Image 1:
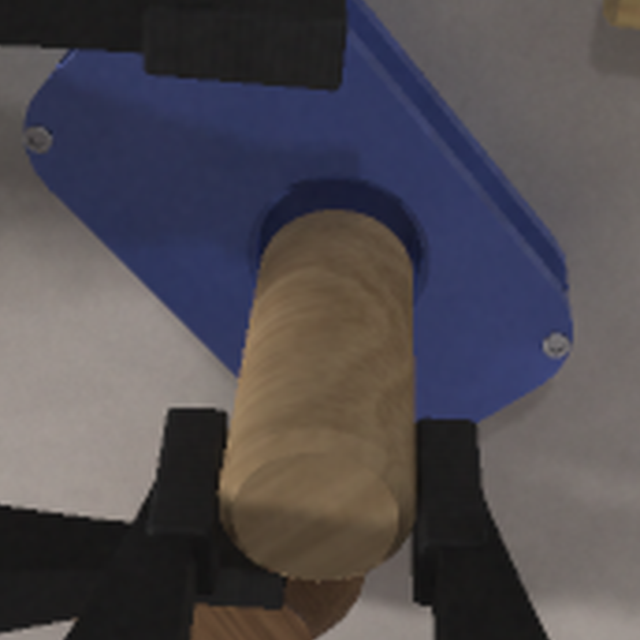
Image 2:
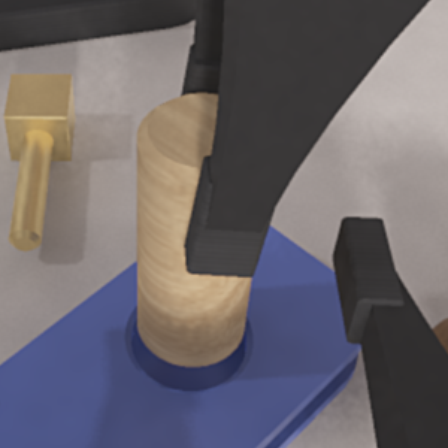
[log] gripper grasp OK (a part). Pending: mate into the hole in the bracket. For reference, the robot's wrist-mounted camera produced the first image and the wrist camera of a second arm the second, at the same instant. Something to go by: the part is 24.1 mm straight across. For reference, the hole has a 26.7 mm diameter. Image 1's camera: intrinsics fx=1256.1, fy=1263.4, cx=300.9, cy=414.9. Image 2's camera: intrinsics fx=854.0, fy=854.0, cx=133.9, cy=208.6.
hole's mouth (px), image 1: (338, 260)
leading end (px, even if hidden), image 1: (336, 273)
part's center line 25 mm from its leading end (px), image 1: (328, 361)
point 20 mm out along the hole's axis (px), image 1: (325, 326)
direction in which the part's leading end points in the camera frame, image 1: [0.07, -0.59, 0.81]
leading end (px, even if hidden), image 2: (190, 326)
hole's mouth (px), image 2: (188, 336)
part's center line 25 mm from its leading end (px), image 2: (195, 254)
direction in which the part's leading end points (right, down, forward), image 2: [0.00, 0.69, 0.72]
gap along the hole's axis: 3.9 mm
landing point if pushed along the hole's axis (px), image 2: (189, 336)
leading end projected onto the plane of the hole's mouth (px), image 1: (338, 260)
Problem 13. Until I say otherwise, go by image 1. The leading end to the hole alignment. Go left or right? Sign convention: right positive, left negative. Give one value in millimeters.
-0.1
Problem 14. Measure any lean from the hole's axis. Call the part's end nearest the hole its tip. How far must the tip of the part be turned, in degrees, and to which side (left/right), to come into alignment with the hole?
3 degrees, right
